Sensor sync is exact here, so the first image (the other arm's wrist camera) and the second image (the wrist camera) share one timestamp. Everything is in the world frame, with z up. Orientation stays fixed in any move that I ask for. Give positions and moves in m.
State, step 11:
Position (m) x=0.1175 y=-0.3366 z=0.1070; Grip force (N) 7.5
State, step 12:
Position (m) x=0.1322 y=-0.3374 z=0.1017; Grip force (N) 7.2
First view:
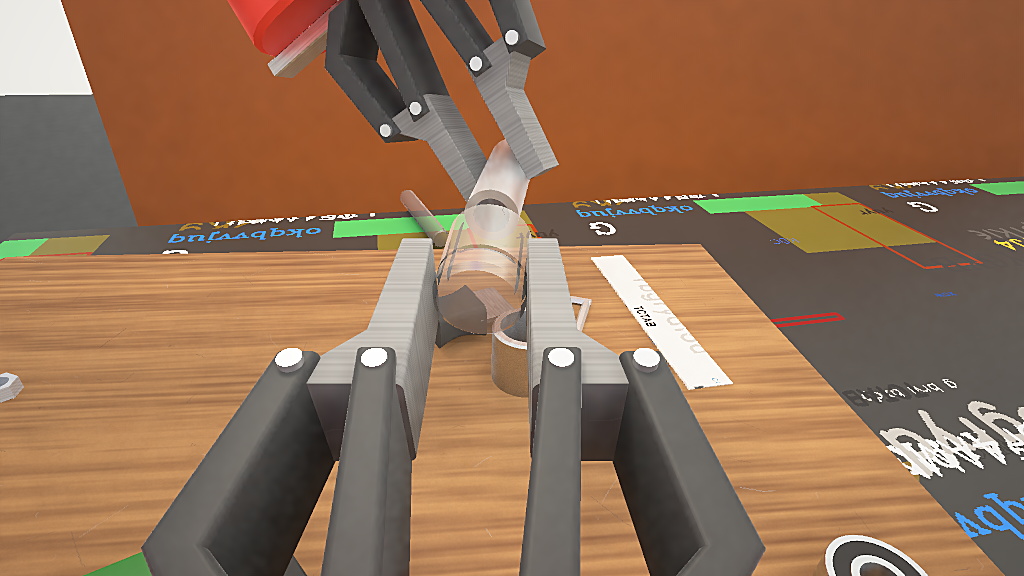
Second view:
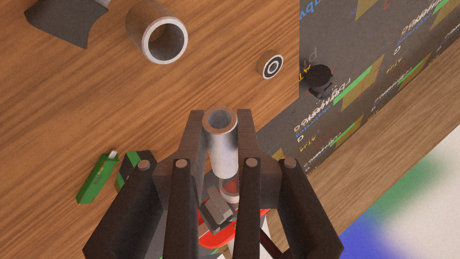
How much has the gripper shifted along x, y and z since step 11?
x=0.0147 y=-0.0008 z=-0.0053
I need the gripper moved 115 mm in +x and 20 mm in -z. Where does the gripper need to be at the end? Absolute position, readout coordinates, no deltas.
x=0.2472 y=-0.3374 z=0.0817
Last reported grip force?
7.2 N
